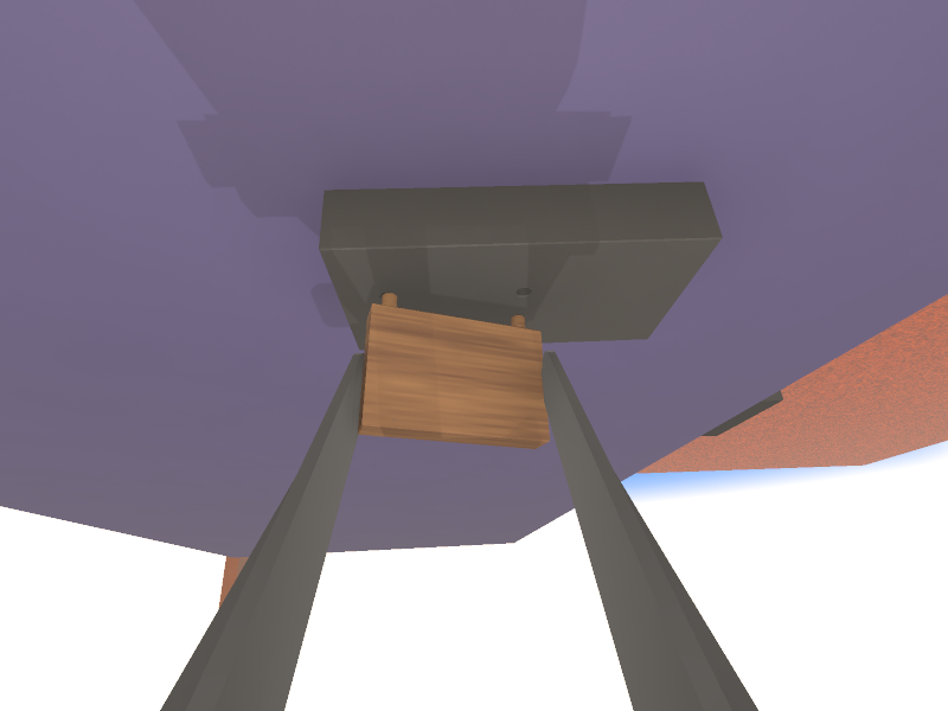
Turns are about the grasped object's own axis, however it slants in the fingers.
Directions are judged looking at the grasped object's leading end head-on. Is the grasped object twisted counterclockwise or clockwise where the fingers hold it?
Counterclockwise
